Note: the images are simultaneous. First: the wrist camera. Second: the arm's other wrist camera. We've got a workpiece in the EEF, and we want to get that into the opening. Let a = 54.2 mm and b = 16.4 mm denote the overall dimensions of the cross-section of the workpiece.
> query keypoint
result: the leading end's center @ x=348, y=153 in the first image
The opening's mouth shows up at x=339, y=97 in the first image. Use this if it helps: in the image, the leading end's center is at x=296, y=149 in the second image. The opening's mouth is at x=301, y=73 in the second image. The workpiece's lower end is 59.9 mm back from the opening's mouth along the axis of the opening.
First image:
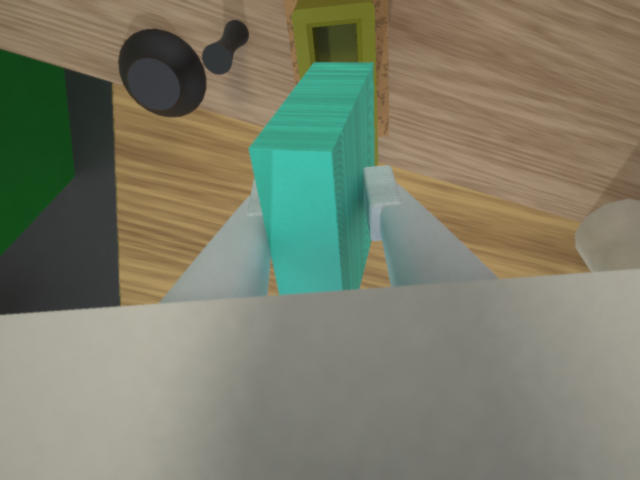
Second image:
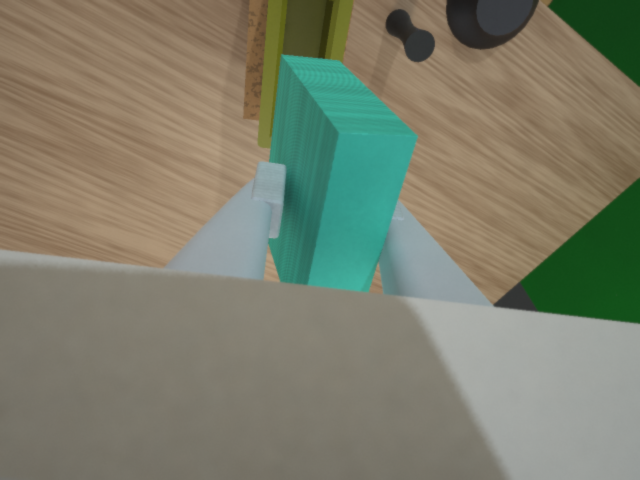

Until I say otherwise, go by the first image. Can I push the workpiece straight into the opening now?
No. Swing the workpiece's rear end 12° right, pivoting on its leading end. Move the workpiece 3.1 mm left and 4.8 mm to the far side. Then push it straight in.
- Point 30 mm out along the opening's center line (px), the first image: x=338, y=127
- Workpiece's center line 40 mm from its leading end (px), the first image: x=314, y=234
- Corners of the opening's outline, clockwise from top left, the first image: x=311, y=28, x=356, y=24, x=362, y=154, x=325, y=157
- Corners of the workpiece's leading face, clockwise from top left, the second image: x=280, y=54, x=339, y=60, x=308, y=222, x=261, y=223
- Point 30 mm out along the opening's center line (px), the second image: x=305, y=100
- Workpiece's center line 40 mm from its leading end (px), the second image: x=337, y=225
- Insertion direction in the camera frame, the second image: [-0.07, -0.61, 0.79]
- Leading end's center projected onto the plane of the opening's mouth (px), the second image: x=291, y=83
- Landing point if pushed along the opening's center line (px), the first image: x=346, y=85

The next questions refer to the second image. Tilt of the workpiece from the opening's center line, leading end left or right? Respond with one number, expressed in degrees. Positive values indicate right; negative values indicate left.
-12

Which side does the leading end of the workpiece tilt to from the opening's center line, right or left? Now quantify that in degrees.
Left, 12°
